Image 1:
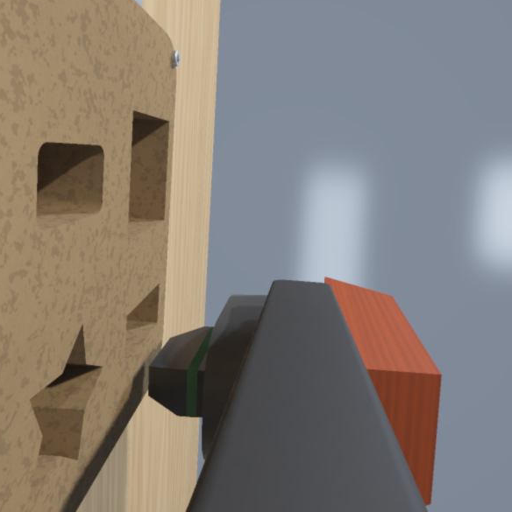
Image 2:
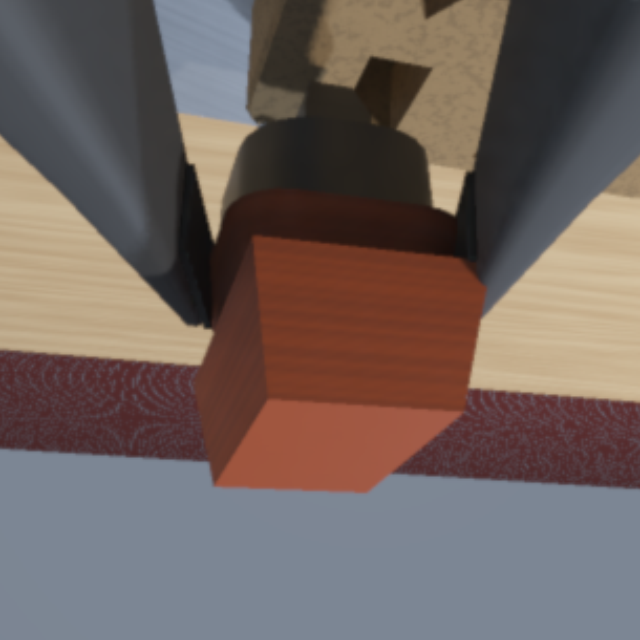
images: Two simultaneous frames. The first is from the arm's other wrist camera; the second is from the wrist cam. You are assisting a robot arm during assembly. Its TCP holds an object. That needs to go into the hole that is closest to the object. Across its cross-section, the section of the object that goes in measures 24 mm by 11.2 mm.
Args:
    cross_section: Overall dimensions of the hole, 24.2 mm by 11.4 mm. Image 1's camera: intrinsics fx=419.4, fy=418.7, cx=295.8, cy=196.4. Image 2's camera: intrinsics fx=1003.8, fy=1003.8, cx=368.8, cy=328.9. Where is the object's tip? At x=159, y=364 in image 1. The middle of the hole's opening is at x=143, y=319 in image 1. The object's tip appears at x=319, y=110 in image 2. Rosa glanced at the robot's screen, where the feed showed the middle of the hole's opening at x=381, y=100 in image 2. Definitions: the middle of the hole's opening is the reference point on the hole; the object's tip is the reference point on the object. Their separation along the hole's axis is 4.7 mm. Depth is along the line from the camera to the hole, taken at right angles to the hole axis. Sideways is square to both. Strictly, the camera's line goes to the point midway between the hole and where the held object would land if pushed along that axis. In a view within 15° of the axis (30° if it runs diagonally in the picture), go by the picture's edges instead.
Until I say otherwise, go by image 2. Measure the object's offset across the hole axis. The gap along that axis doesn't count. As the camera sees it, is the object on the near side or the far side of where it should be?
the near side

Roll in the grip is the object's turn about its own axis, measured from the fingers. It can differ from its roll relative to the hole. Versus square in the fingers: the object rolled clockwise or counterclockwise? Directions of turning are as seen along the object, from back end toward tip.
clockwise

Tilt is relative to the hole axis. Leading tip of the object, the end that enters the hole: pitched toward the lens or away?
Away

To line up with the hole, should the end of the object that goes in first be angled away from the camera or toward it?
toward

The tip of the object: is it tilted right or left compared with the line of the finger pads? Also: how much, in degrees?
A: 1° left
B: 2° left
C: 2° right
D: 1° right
B

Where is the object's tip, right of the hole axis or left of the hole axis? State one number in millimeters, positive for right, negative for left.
-11

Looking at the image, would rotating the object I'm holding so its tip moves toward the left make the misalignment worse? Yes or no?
Yes
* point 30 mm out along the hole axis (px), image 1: x=262, y=327
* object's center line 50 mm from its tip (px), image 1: x=356, y=375
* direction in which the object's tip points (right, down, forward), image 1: [-1.00, -0.05, 0.02]
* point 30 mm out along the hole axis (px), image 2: x=379, y=249
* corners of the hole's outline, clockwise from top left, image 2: x=370, y=55, x=433, y=67, x=390, y=139, x=333, y=129
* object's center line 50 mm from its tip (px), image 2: x=324, y=374
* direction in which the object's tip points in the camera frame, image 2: [-0.03, -0.92, 0.39]
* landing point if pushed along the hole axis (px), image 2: x=320, y=88
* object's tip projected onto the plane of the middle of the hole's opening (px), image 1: x=141, y=363
